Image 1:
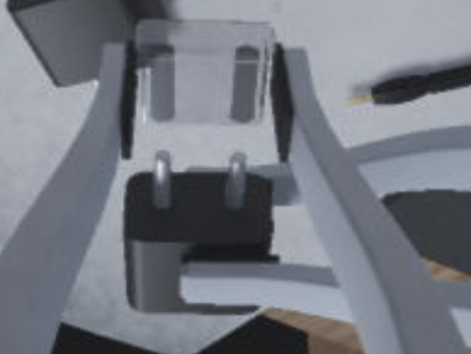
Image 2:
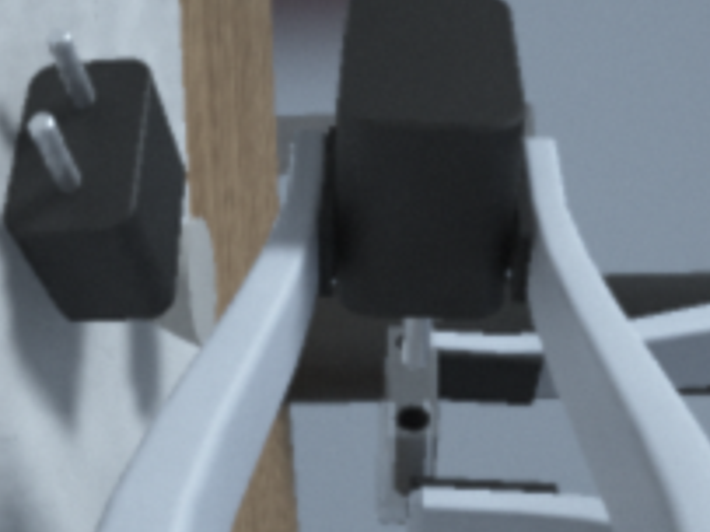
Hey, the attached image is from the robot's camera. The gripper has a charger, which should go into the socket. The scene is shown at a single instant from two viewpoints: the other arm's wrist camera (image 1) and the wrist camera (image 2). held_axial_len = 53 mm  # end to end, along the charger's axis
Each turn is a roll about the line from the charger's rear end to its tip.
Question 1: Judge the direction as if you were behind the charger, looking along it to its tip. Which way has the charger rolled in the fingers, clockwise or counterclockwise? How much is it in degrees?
0 degrees

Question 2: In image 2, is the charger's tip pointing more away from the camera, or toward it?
away
